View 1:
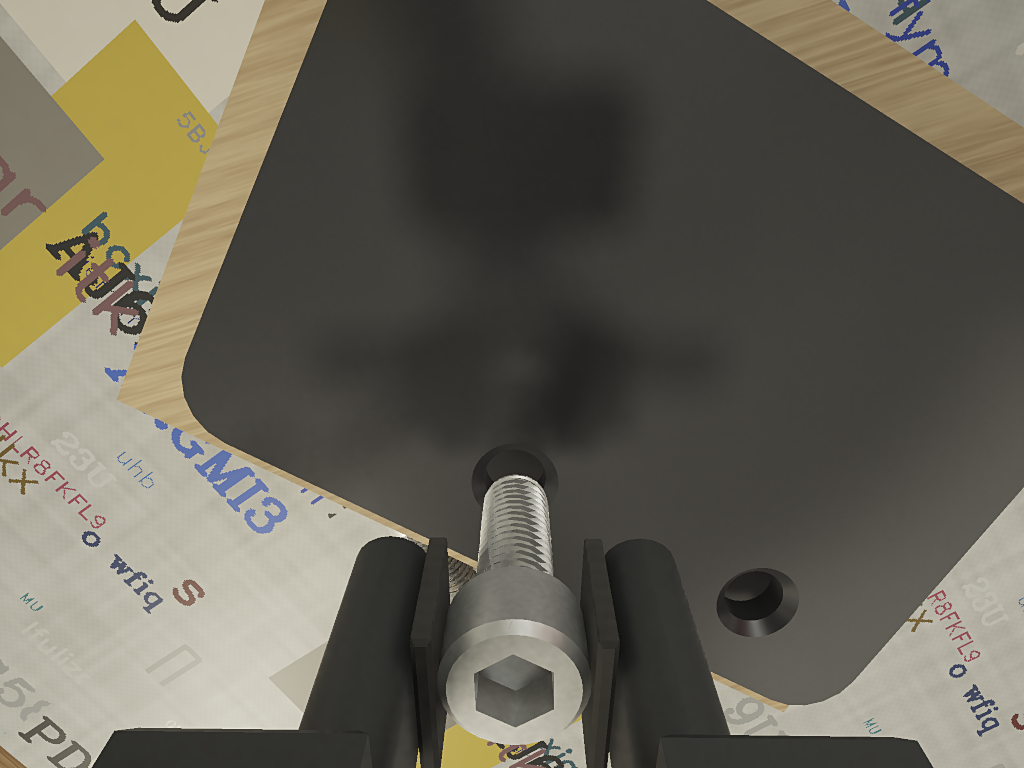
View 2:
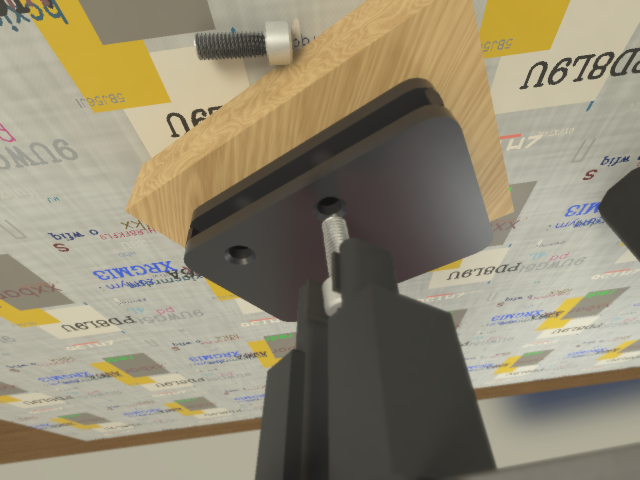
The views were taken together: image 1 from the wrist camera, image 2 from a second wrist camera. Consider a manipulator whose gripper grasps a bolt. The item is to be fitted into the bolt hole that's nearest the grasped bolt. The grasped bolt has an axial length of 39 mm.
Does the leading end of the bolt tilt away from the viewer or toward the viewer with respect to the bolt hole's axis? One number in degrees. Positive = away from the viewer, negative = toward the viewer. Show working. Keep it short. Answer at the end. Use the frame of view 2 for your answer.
If it were straight, the bolt would be seen about 48° from end-on
It's seen about 48° from end-on
Its rear end leans 48 - 48 = 0°
Final answer: 0
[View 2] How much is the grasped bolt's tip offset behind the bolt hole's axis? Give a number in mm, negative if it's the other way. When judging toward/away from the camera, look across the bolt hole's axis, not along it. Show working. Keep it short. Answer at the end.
View 2: leading end at (333, 224), bolt hole at (330, 209)
View 1: leading end at (515, 502), bolt hole at (514, 483)
Let g be the gap along the axis, d the offset away from view 2's camera, and s the offset to the right in view 2
s ≈ 0.5 mm
In view 2 it looks 6.0 mm out along the axis: 0.71 g + 0.71 d = 6.0
In view 1 it looks 2.8 mm out along the axis: 0.45 g - 0.56 d - 0.69 s = 2.8
Solving: g = 7.8 mm, d = 0.7 mm
Final answer: 0.7
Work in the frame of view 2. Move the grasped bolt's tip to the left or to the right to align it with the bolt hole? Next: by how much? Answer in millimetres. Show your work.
Leading end at (333, 224), bolt hole at (330, 209)
Gap along the axis ≈ 7.9 mm
Pushed straight in, it lands at (331, 210)
Its miss has a component of 1.2 px to the right
Scale that way ≈ 2.41 px/mm
Offset = 1.2 / 2.41 = 0.5 mm
Final answer: 0.5 mm left
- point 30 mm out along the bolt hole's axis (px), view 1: (513, 594)
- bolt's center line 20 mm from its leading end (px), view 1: (515, 578)
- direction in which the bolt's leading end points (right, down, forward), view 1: [0.01, -0.31, 0.95]
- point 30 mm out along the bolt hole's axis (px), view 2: (340, 268)
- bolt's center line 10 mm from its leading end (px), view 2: (337, 243)
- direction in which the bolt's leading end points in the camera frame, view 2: [-0.10, -0.78, 0.62]
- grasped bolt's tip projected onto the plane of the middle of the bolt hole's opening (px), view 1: (516, 479)
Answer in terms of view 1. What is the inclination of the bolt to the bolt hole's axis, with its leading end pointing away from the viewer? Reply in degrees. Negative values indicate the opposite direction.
0
